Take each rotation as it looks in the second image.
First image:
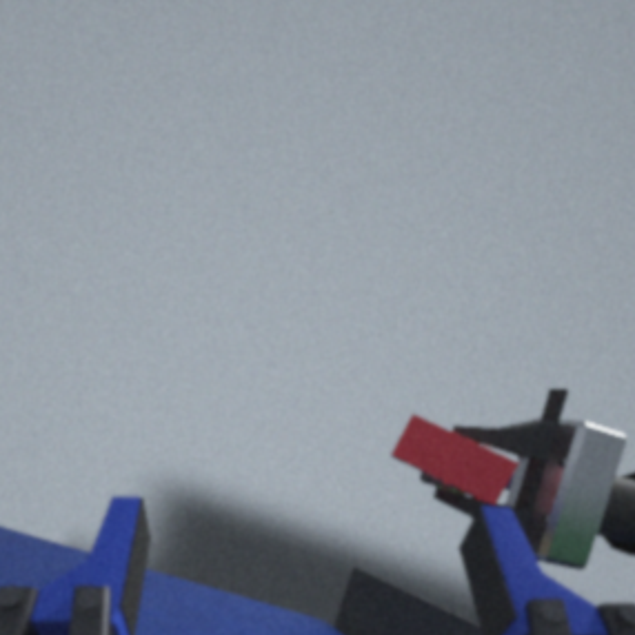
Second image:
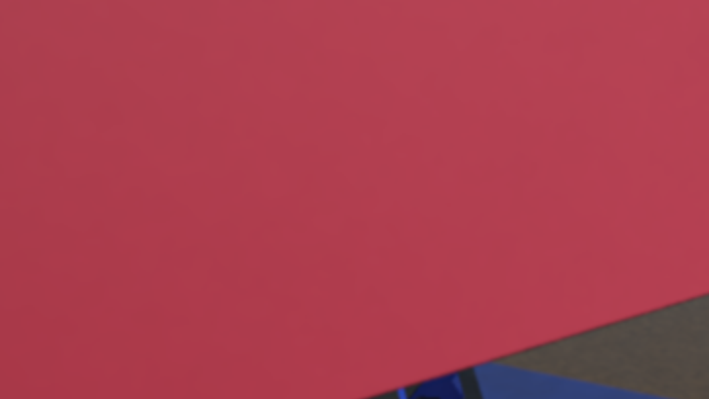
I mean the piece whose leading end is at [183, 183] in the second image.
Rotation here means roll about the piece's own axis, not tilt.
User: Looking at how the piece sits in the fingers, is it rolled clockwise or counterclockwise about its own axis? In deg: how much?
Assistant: Counterclockwise, 12 degrees
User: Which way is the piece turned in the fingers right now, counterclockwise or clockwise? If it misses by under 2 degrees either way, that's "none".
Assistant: Counterclockwise
